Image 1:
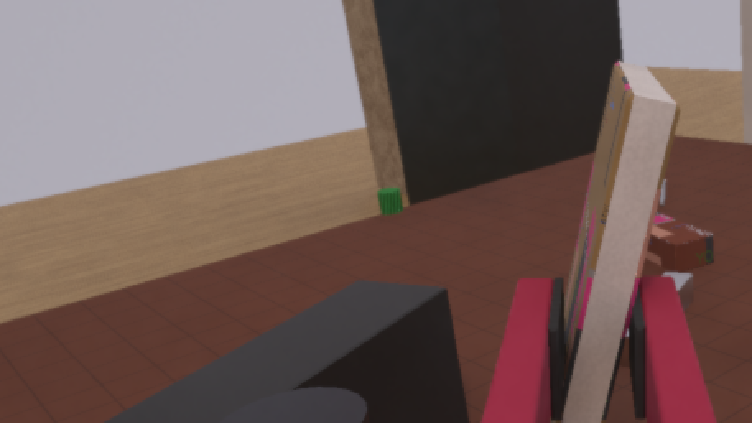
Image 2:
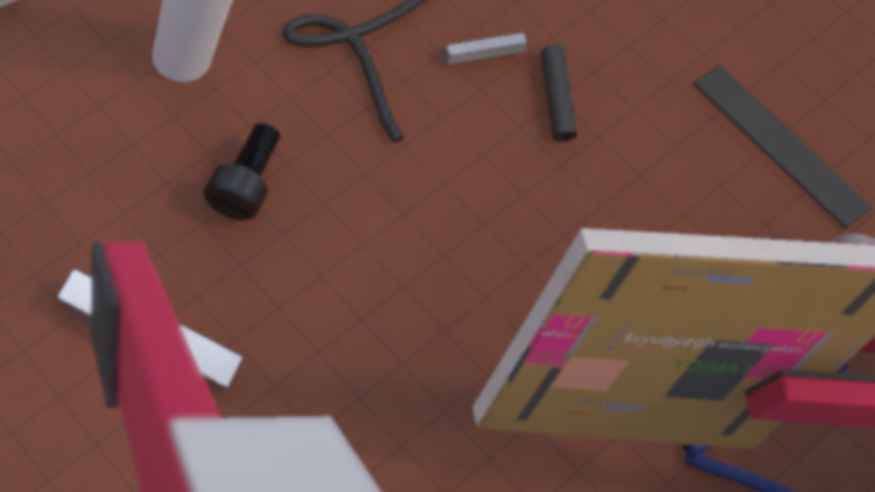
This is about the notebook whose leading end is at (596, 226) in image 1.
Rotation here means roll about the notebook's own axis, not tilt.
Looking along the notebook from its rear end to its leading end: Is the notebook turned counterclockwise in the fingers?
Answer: No
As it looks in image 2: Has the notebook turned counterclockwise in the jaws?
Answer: Yes
